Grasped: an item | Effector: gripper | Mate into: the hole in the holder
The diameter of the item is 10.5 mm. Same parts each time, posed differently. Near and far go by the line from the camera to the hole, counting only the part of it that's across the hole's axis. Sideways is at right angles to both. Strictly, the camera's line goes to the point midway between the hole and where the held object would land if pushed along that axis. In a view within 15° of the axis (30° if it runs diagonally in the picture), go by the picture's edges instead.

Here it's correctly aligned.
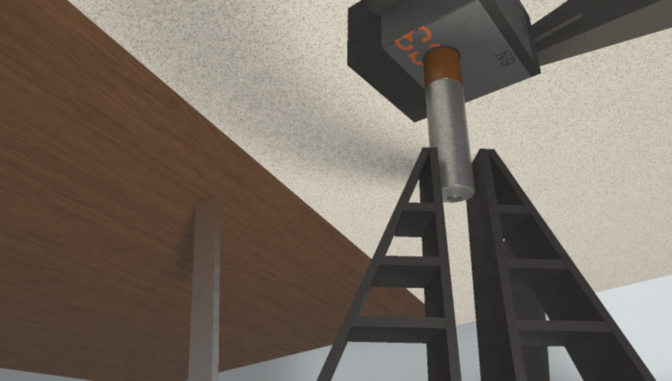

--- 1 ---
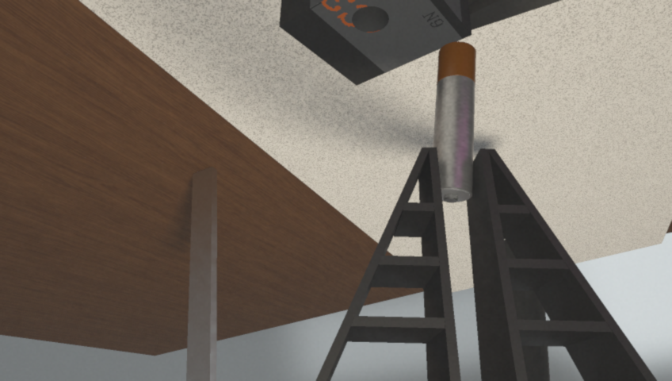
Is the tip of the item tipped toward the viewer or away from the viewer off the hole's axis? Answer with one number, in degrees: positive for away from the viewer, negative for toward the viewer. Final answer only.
-1
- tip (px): (457, 52)
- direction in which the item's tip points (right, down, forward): [0.12, -0.93, 0.35]

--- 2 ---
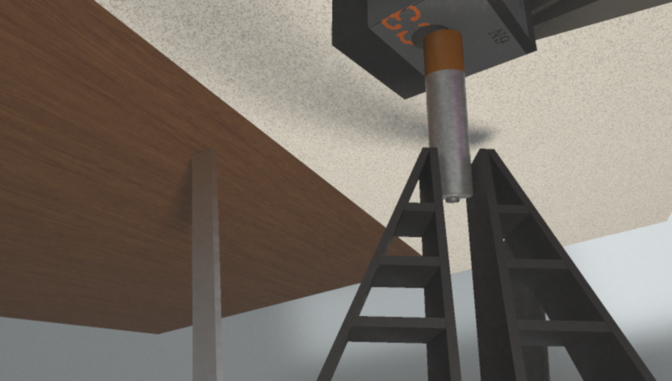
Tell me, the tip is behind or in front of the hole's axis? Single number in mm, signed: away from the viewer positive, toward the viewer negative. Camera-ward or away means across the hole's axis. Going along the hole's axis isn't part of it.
-0.9
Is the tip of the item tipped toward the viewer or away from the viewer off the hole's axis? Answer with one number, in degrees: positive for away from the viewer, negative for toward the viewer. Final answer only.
-11
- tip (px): (442, 37)
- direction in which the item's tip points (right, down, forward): [-0.03, -0.99, 0.15]

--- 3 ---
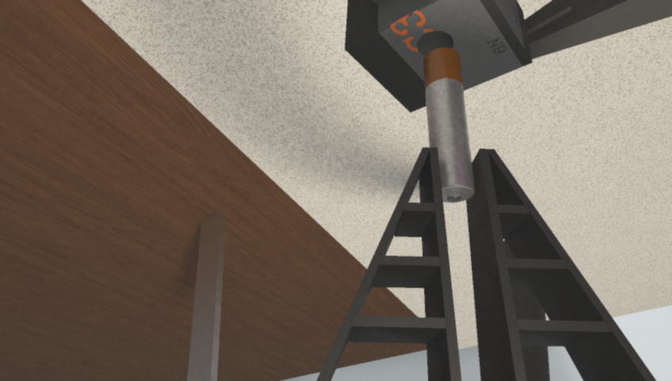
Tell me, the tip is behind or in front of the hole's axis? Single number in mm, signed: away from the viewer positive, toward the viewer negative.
-1.7
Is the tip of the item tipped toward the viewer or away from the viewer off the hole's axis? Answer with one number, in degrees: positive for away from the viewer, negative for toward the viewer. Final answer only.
-3
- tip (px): (441, 59)
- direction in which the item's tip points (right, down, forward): [0.02, -0.90, 0.44]

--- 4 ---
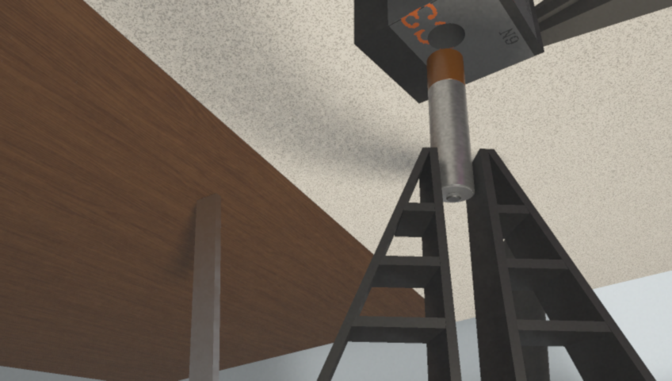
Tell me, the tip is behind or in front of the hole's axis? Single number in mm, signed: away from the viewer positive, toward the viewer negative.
1.0
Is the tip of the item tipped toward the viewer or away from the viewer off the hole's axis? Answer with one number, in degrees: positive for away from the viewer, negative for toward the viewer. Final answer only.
1
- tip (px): (444, 60)
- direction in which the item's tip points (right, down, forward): [0.05, -0.89, 0.45]

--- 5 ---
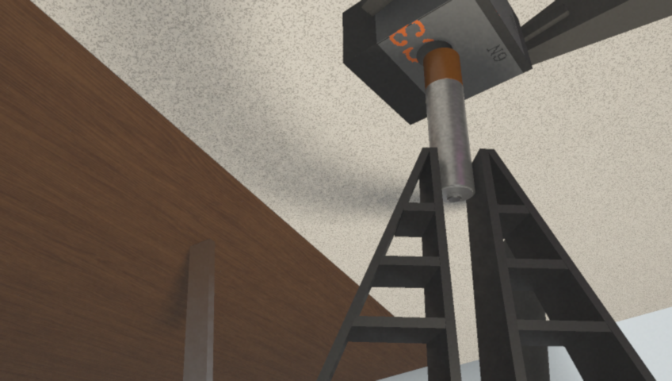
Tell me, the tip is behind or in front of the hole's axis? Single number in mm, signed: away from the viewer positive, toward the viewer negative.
-1.4
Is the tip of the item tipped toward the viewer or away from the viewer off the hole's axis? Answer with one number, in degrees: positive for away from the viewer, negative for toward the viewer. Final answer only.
-5
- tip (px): (441, 59)
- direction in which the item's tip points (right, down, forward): [0.02, -0.90, 0.44]

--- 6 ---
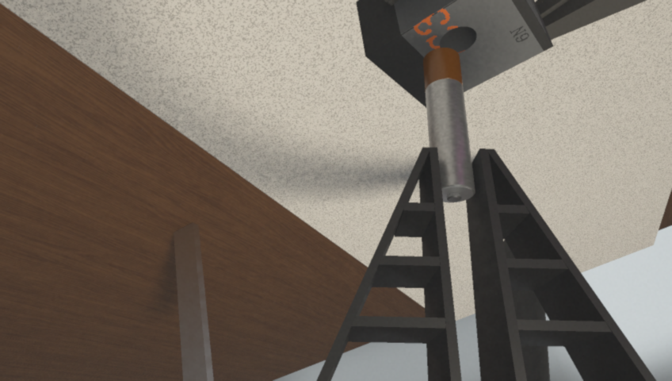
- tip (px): (441, 59)
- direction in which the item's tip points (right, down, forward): [0.02, -0.90, 0.44]

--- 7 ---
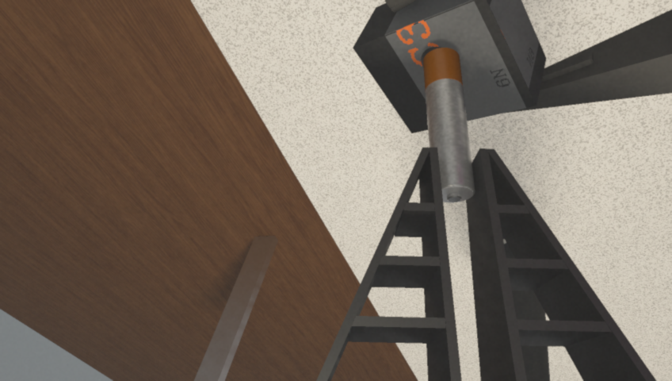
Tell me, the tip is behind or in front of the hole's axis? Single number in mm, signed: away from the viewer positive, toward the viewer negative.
-3.5
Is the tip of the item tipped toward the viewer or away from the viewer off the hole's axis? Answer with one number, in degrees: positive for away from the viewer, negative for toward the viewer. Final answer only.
-7
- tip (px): (441, 59)
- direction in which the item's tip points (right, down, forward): [0.02, -0.90, 0.44]
